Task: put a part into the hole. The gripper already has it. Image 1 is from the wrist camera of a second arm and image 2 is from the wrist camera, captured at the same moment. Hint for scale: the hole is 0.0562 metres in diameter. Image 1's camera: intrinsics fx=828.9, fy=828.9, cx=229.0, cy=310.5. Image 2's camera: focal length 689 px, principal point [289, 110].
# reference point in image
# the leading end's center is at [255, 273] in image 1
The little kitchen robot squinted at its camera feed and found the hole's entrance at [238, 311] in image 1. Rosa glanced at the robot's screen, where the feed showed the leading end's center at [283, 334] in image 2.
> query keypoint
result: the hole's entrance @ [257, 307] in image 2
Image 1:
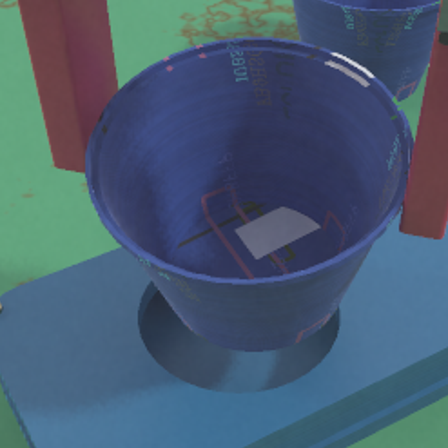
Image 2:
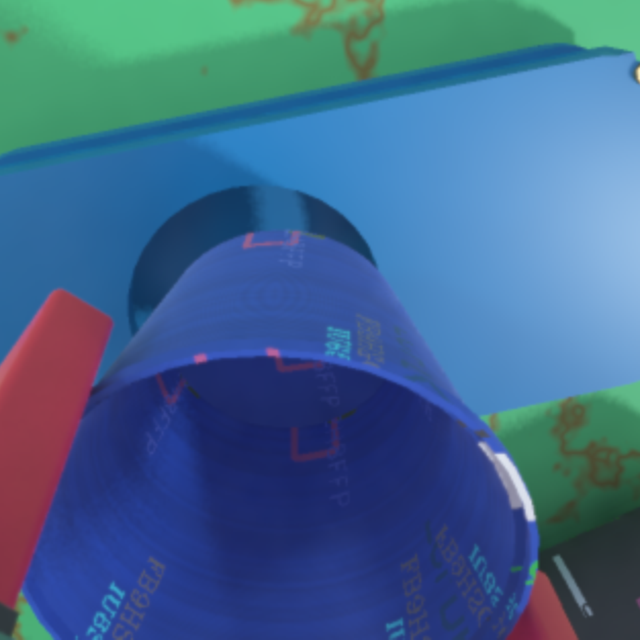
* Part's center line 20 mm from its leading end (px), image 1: [252, 227]
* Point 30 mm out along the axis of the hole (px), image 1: [238, 231]
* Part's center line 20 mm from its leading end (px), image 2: [279, 408]
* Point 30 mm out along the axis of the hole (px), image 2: [262, 387]
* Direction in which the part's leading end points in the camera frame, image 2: [0.03, -0.34, 0.94]
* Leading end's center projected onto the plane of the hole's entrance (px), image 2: [279, 304]
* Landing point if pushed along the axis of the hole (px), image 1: [255, 306]
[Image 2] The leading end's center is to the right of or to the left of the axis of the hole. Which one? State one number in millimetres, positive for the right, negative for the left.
5
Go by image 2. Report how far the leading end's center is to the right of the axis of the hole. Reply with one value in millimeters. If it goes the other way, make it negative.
5
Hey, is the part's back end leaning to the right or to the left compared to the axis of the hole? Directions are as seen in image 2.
Left
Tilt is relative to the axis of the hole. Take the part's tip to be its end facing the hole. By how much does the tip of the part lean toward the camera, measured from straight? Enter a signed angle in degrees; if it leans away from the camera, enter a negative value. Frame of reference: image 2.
8°
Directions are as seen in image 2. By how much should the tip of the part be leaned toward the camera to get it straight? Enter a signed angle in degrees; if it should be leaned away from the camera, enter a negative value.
-8°
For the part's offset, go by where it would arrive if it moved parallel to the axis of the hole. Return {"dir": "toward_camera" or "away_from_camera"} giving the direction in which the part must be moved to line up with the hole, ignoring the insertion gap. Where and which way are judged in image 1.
{"dir": "toward_camera"}
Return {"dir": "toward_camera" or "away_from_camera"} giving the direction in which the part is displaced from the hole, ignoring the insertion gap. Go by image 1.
{"dir": "away_from_camera"}
